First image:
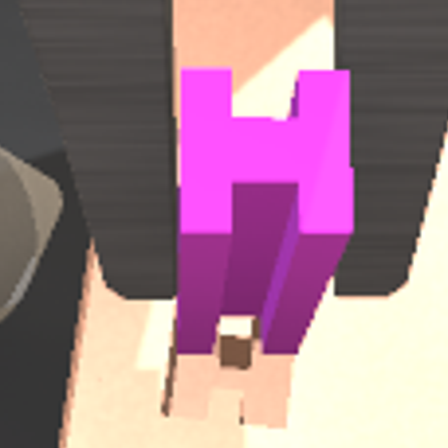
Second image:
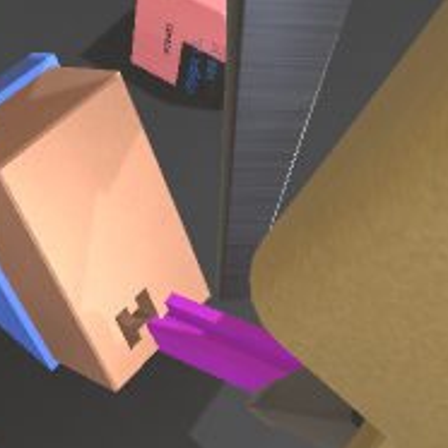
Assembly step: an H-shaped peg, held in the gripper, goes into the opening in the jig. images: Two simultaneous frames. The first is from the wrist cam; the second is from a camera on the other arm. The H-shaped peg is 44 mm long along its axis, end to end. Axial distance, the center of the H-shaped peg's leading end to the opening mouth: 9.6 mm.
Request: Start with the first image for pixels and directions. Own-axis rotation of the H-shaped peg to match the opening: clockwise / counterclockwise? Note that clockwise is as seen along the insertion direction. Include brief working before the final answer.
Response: Across its leading end, its midline runs from x=177, y=294 to x=297, y=295
Matched to the opening, that would run from x=177, y=287 to x=296, y=302
So it's rolled about 7° counterclockwise
Answer: Clockwise
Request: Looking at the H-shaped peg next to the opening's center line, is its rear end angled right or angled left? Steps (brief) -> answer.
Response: Leading end at x=237, y=294
30 mm back along its center line: x=254, y=207
If it were straight, that would be at x=235, y=148
The difference has a component of 17.8 px right
At about 16.38 px/mm, that's 17.8 / 16.38 = 1.1 mm
Its rear end leans asin(1.1 / 30) = 2° that way, so its leading end points left
Answer: Right
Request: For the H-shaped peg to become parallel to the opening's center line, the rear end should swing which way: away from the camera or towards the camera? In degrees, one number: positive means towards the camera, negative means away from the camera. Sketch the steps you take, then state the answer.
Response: Leading end at x=237, y=294
30 mm back along its center line: x=254, y=207
If it were straight, that would be at x=235, y=148
The difference has a component of 57.5 px towards the camera
At about 15.15 px/mm, that's 57.5 / 15.15 = 3.8 mm
Its rear end leans asin(3.8 / 30) = 7° that way, so its leading end points away from the camera
Answer: -7
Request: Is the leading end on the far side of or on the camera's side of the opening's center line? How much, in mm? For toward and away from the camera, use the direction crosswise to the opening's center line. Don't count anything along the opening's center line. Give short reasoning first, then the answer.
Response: The first image: leading end at x=237, y=294, opening at x=230, y=362
The second image: leading end at x=166, y=321, opening at x=138, y=318
Let g be the gap along the axis, d the offset away from the first image's camera, and s the offset to the right in the first image
s ≈ 0.6 mm
In the first image it looks 5.2 mm out along the axis: 0.27 g + 0.96 d - 0.01 s = 5.2
In the second image it looks 5.5 mm out along the axis: 0.73 g - 0.63 d + 0.27 s = 5.5
Solving: g = 9.7 mm, d = 2.7 mm
Answer: Far side, 2.7 mm
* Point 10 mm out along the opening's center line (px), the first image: x=229, y=327
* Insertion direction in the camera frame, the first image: [0.00, 0.34, 0.94]
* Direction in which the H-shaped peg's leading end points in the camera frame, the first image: [-0.04, 0.21, 0.98]
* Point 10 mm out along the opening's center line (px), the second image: x=170, y=332
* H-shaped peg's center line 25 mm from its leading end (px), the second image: x=266, y=364
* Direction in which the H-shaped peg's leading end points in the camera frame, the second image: [-0.72, -0.29, 0.63]
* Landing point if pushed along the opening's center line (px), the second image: x=134, y=309
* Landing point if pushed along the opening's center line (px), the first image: x=237, y=330
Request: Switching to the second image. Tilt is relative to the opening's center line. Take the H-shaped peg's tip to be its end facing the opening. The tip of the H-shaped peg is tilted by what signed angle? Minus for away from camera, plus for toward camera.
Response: +7°
